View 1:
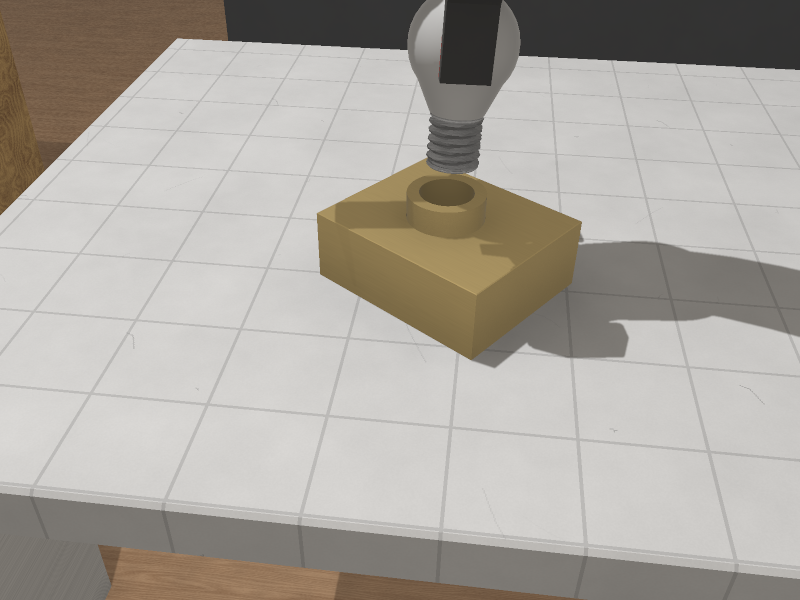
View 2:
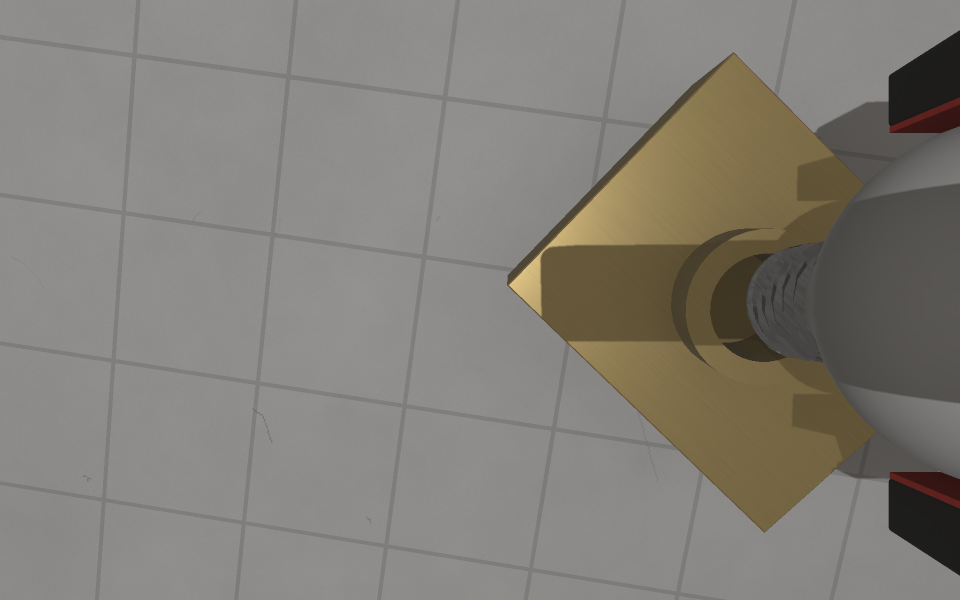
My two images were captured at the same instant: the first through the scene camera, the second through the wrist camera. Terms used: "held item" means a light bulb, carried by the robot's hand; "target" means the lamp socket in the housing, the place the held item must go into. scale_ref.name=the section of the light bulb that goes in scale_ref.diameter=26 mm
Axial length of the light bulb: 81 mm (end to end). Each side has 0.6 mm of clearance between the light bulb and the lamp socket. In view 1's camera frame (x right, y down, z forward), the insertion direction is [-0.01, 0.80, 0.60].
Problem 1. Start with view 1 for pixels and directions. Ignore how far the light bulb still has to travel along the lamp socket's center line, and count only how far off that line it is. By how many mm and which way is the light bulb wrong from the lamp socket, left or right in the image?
1.8 mm right

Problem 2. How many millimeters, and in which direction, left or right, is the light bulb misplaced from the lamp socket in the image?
1.8 mm, right

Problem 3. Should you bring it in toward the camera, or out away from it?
In toward the camera

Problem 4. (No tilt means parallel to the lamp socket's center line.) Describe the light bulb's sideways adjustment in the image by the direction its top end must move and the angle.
Left, 2°

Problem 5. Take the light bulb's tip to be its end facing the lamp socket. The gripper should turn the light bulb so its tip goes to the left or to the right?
So the tip goes to the right.

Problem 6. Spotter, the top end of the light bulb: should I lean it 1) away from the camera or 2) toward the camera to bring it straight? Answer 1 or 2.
2

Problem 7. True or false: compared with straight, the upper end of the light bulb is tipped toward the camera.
False
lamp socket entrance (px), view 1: [446, 192]
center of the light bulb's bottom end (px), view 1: [452, 165]
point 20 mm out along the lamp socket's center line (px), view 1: [448, 154]
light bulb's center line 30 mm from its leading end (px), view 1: [457, 103]
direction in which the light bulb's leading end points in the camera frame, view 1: [-0.06, 0.86, 0.50]
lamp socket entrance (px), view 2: [765, 308]
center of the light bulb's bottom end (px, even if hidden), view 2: [800, 301]
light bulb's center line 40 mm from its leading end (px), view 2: [933, 302]
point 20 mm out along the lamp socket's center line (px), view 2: [805, 320]
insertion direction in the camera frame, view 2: [0.05, -0.12, 0.99]
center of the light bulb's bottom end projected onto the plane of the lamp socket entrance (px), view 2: [775, 295]
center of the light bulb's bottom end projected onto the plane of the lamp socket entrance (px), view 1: [450, 189]
